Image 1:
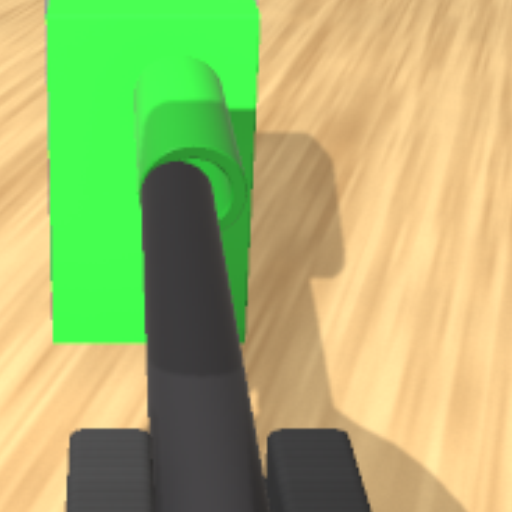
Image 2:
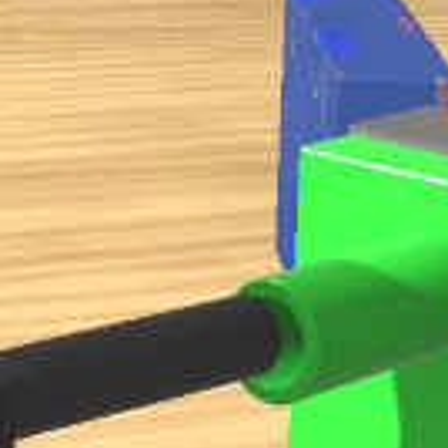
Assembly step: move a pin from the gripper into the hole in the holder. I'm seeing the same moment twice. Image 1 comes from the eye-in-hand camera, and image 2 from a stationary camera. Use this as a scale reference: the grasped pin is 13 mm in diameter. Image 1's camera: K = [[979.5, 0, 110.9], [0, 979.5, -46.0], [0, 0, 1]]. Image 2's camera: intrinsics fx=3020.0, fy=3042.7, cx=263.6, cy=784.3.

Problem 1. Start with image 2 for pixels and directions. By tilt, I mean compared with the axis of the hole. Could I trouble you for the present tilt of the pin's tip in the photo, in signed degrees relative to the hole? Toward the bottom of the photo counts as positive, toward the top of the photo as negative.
+2°
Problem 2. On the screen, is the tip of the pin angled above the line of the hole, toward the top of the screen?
No
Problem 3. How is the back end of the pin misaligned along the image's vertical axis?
Tilted up
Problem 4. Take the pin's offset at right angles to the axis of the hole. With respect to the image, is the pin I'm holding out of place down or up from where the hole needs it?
up
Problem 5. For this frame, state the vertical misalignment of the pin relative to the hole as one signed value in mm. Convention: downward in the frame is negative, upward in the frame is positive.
+2.0 mm
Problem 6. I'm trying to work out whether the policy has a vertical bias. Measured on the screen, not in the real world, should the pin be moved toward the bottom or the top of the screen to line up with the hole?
Bottom
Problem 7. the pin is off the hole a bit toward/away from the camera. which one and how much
away, 2.4 mm
